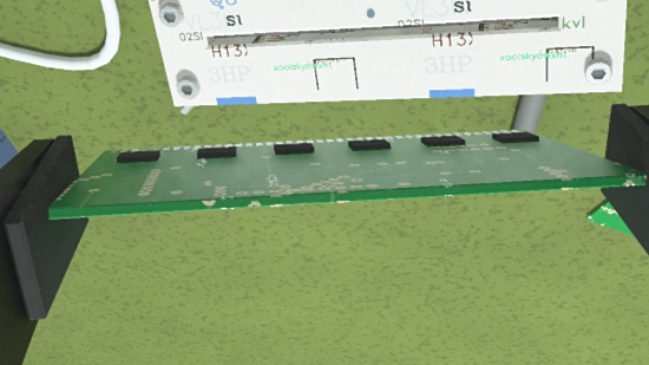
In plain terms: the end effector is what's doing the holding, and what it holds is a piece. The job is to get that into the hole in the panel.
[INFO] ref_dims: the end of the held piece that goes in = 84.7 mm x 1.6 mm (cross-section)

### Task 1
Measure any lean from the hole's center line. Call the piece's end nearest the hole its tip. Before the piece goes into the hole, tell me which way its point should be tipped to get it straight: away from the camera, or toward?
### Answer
Toward
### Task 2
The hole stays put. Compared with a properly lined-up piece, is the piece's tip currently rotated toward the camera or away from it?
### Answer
The tip is rotated 25.9° away from the camera.
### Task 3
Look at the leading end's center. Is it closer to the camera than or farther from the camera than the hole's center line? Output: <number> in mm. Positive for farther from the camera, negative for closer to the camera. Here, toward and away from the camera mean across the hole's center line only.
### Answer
+8.3
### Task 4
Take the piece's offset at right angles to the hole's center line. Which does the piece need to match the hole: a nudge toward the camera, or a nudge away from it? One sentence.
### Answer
It needs a nudge toward the camera.
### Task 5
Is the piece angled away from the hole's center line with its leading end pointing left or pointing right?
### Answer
left
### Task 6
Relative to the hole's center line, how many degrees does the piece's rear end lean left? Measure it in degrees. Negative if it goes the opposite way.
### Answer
-9.3
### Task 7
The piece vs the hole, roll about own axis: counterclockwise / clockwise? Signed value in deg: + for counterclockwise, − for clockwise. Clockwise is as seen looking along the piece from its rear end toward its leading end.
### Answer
-4.8
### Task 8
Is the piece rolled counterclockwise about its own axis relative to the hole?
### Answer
no
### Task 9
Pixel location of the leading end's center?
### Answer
(320,143)
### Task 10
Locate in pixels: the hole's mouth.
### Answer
(372,32)
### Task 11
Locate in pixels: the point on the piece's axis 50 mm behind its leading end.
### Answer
(359,196)
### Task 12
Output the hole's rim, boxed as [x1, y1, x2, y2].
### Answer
[209, 17, 553, 46]
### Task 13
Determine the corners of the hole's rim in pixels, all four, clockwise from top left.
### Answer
(209,36), (553,17), (553,28), (211,46)
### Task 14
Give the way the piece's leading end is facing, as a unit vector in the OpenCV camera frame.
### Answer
[-0.11, -0.18, 0.98]
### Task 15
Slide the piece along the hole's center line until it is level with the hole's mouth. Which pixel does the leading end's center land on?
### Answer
(356,60)
